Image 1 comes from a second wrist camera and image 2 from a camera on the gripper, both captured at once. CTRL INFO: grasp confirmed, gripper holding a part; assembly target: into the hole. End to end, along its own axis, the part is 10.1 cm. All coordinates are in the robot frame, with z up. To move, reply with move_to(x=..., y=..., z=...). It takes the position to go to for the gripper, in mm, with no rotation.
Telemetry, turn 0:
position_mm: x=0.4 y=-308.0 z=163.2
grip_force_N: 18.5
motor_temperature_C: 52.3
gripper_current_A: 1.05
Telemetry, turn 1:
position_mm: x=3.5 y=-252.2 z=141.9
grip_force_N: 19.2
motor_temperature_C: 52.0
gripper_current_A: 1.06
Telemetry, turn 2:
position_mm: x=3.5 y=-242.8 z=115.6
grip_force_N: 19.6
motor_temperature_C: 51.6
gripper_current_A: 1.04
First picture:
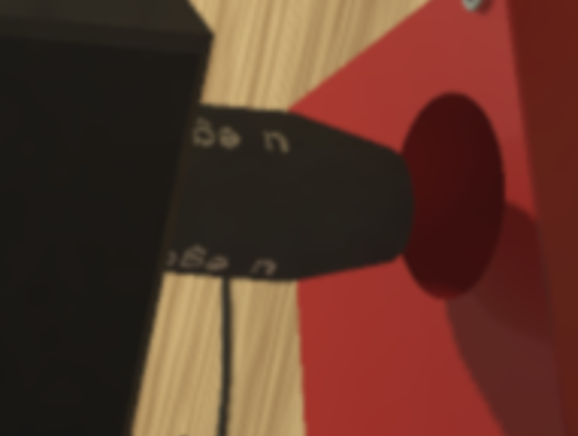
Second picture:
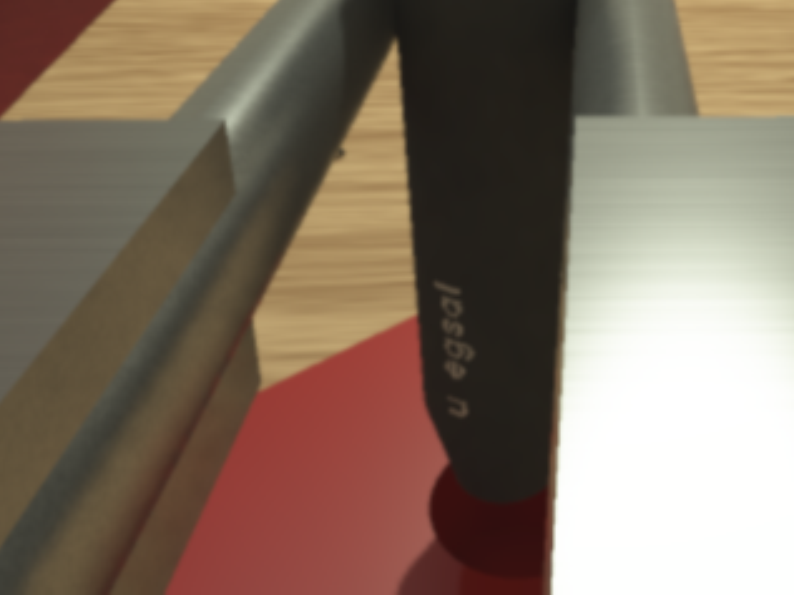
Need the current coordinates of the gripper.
x=3.5 y=-242.8 z=115.6

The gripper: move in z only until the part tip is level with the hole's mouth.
move_to(x=3.5, y=-242.8, z=107.3)

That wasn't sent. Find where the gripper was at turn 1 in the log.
x=3.5 y=-252.2 z=141.9

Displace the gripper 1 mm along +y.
move_to(x=3.5, y=-241.8, z=115.6)

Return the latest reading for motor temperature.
51.6 C
